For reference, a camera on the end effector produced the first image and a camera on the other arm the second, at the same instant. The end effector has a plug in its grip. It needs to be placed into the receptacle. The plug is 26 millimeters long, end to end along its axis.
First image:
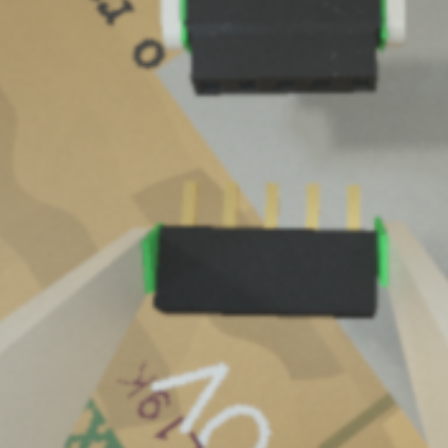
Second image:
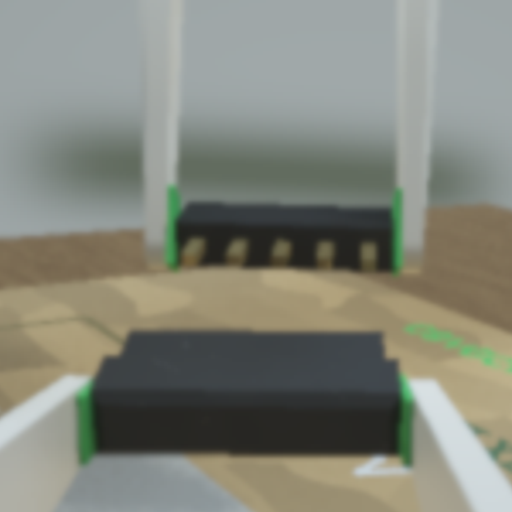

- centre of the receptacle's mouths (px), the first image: (285, 86)
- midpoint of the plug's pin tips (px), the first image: (272, 184)
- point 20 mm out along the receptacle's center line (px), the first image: (286, 171)
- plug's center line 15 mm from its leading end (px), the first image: (269, 259)
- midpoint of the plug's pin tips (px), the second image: (278, 262)
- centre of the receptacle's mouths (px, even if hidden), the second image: (257, 351)
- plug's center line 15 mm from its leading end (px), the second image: (285, 239)
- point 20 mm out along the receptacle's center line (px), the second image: (263, 301)
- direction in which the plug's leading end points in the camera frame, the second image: [-0.03, 0.37, -0.93]
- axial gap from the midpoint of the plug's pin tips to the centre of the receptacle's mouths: 24.9 mm
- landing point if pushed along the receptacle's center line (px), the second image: (272, 321)
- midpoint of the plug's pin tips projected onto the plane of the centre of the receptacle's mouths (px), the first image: (272, 73)

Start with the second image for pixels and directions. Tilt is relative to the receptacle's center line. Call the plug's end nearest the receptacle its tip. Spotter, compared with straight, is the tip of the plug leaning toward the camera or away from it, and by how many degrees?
Toward the camera, 3.8°

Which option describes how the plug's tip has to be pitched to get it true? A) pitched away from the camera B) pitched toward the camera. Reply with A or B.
A

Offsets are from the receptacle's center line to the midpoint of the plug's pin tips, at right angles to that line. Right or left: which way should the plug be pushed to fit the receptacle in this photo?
It should be pushed to the left.

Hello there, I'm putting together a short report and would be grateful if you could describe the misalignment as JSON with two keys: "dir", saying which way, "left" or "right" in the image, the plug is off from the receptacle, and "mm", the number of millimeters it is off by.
{"dir": "right", "mm": 1.7}

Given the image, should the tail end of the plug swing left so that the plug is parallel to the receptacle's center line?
yes

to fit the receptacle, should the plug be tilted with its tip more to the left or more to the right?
right

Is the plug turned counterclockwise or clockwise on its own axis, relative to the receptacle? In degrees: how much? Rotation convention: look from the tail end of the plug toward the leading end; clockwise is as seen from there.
0.0 deg

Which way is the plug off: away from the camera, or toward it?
toward

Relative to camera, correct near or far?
Far

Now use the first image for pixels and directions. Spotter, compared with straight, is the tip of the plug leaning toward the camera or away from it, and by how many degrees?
Toward the camera, 4.4°

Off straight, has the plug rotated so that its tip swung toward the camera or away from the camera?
Toward the camera
